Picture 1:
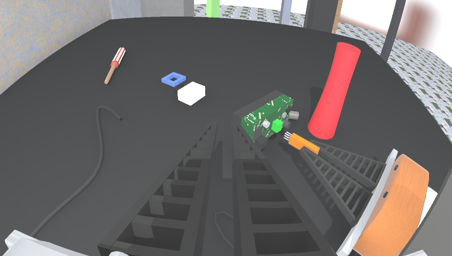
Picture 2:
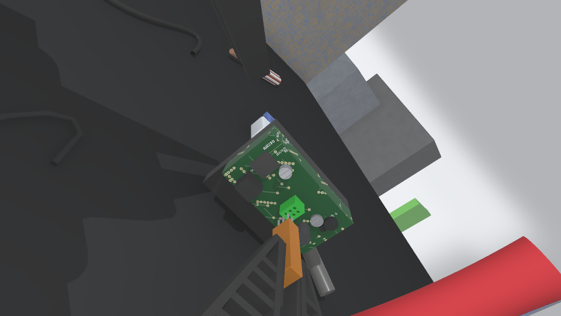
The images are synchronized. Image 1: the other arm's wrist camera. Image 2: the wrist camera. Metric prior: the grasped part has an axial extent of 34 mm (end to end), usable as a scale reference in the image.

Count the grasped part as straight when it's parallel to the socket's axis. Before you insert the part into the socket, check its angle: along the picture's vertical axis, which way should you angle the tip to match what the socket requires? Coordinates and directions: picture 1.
Up
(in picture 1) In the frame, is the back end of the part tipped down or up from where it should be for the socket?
up
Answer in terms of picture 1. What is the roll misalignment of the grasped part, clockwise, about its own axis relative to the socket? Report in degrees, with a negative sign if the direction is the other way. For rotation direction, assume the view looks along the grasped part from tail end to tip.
+1
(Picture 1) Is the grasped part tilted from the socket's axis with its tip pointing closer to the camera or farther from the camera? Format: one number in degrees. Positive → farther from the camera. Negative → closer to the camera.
+1
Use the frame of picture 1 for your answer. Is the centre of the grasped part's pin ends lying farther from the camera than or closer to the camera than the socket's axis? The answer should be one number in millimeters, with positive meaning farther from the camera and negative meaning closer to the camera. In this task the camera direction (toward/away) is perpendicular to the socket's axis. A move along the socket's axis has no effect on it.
-2.7
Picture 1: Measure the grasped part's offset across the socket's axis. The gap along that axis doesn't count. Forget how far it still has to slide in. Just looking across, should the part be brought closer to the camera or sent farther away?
farther away
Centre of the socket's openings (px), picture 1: [280, 127]
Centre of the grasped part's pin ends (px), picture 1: [285, 134]
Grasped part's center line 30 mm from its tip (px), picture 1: [313, 151]
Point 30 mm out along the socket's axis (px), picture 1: [306, 145]
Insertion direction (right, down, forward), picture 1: [-0.68, -0.50, 0.54]
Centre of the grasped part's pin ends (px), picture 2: [285, 219]
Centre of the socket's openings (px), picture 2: [291, 213]
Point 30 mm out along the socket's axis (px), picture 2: [290, 259]
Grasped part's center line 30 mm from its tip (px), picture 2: [286, 269]
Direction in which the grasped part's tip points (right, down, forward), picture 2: [0.00, -0.39, 0.92]
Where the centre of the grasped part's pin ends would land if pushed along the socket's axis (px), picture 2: [286, 207]
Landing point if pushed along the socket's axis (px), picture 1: [277, 129]
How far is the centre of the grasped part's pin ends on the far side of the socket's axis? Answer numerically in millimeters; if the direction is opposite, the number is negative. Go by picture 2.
-2.7
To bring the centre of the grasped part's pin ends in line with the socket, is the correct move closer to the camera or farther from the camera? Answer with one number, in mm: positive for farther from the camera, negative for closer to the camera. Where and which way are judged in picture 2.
+2.7
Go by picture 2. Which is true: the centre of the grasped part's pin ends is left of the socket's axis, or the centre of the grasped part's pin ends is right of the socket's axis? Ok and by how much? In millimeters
Left, 2.8 mm
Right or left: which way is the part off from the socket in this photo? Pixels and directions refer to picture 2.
It's off to the left.
